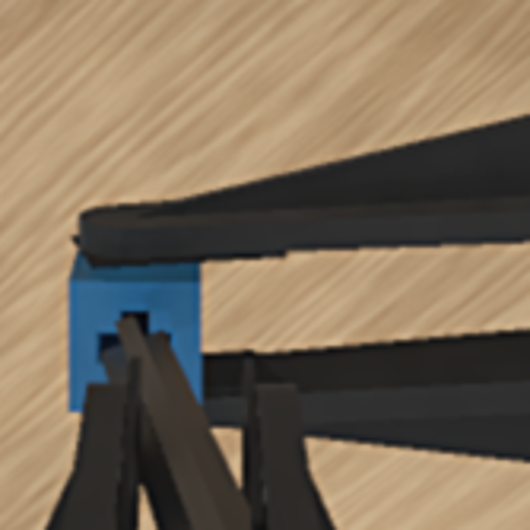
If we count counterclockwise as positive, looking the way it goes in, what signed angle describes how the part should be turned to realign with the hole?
-18.5°
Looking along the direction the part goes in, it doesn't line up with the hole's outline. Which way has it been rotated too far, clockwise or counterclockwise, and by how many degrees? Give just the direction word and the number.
counterclockwise 18.5
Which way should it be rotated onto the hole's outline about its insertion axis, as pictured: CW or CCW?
CW
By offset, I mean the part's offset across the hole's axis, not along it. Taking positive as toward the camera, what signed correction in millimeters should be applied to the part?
-3.1 mm
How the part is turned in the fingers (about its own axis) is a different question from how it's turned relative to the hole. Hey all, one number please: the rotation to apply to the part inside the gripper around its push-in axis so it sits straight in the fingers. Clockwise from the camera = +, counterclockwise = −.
18.5°
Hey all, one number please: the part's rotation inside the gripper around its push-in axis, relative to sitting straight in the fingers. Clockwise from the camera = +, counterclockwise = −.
-18.5°
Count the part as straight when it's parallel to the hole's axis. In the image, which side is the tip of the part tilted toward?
Left
